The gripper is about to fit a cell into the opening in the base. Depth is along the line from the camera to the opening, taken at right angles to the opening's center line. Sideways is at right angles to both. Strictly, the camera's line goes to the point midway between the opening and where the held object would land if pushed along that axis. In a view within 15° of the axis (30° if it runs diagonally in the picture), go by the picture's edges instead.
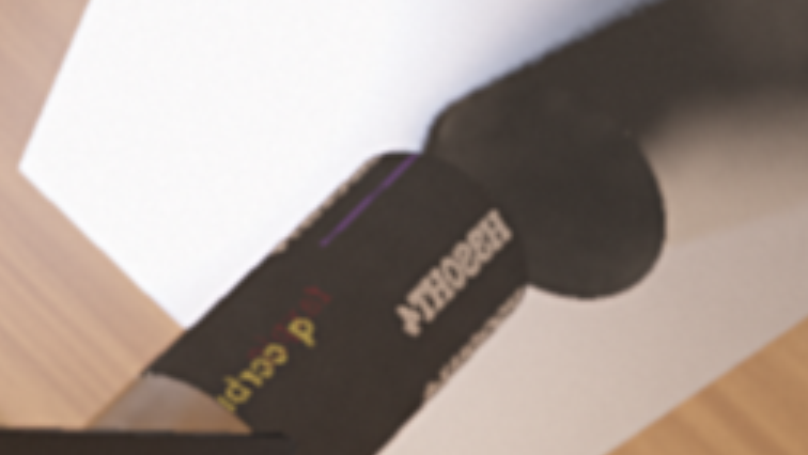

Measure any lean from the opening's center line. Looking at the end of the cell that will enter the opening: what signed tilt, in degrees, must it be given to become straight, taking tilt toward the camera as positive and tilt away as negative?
-3°

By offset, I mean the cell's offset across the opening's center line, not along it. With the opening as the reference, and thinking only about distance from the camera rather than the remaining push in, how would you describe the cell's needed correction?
Closer to the camera

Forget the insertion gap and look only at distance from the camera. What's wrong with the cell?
Too far from the camera.
